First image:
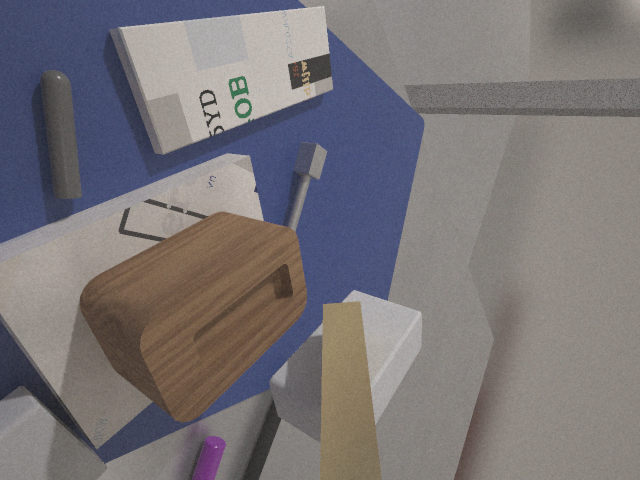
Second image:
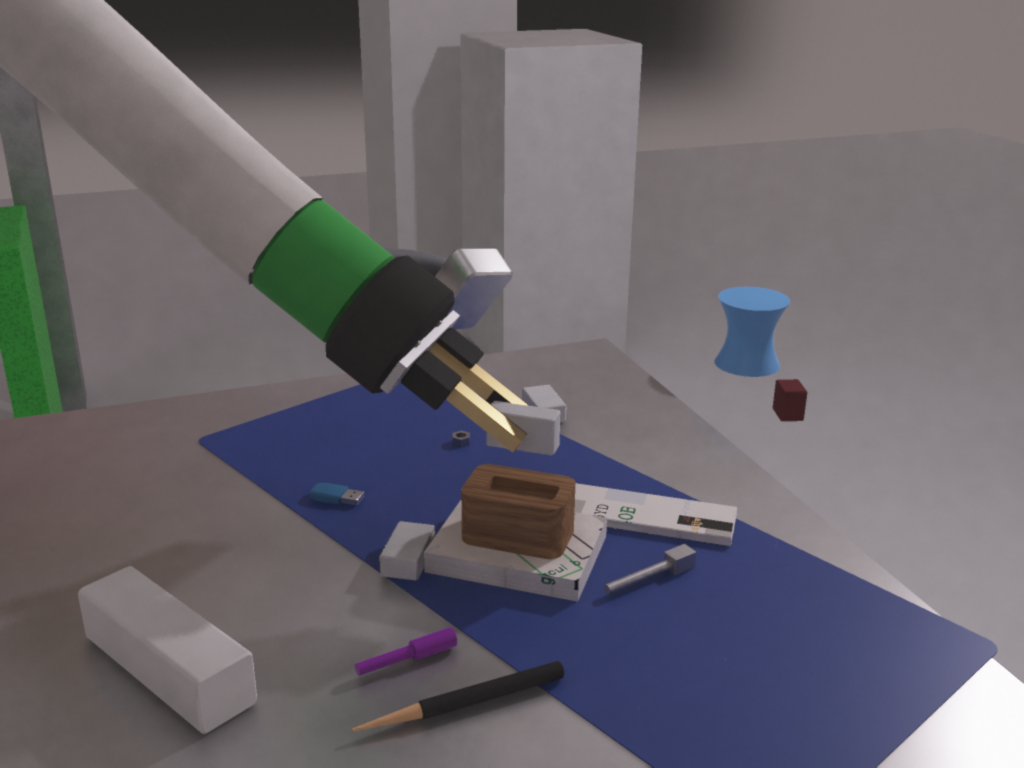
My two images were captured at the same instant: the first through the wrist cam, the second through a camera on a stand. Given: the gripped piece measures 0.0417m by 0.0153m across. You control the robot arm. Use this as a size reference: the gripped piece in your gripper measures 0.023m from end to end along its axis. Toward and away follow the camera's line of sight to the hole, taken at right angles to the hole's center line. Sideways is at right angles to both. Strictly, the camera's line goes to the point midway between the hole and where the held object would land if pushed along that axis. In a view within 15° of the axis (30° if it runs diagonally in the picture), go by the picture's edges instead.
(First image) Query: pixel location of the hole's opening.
(250, 313)

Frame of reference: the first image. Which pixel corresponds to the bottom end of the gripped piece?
(319, 346)

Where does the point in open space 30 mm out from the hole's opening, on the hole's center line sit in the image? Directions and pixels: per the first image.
(322, 346)

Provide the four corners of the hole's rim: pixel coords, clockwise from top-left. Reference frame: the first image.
(191, 336), (287, 261), (293, 297), (206, 375)

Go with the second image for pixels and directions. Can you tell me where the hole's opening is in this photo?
(522, 487)

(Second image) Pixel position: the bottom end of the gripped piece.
(522, 445)

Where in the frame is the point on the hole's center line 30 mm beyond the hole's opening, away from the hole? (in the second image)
(523, 443)

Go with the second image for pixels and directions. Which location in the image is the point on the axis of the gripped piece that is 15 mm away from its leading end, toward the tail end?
(523, 422)

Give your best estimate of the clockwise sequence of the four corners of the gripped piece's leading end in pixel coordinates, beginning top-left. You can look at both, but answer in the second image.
(494, 435), (558, 445), (552, 455), (487, 445)

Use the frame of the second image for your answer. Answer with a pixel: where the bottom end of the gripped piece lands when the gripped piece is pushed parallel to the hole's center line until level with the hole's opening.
(522, 487)

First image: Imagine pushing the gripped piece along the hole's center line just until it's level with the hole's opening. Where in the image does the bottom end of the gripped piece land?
(250, 315)

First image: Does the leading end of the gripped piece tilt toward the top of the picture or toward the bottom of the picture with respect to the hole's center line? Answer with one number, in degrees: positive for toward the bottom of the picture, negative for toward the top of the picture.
0

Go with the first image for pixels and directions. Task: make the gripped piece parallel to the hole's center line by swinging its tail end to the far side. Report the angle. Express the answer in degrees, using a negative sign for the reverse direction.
0

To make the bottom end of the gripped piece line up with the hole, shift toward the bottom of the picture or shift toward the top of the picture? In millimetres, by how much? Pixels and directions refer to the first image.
Up, 1 mm

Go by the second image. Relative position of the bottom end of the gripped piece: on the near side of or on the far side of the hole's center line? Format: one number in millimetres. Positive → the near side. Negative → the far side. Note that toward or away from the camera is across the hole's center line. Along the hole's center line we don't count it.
0
